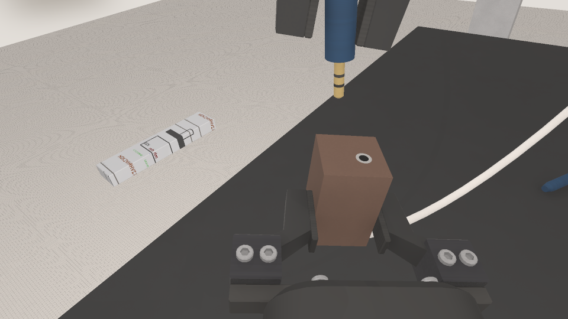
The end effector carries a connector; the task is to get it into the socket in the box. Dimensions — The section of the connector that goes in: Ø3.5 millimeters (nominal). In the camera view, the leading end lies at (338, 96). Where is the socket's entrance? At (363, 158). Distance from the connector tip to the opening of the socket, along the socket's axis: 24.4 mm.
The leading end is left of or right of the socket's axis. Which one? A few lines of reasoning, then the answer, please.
Leading end at (338, 96), socket at (363, 158)
Gap along the axis ≈ 24.4 mm
Pushed straight in, it lands at (326, 152)
Its miss has a component of 37.3 px left
Scale that way ≈ 2.59 px/mm
Offset = 37.3 / 2.59 = 14.4 mm
So: left
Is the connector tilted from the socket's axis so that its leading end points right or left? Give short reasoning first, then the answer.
Leading end at (338, 96)
30 mm back along its center line: (341, 3)
If it were straight, that would be at (358, 4)
The difference has a component of 16.7 px left
At about 3.42 px/mm, that's 16.7 / 3.42 = 4.9 mm
Its tail end leans asin(4.9 / 30) = 9° that way, so its leading end points right
So: right
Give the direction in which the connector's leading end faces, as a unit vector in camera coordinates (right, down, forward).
[0.07, 0.80, 0.60]
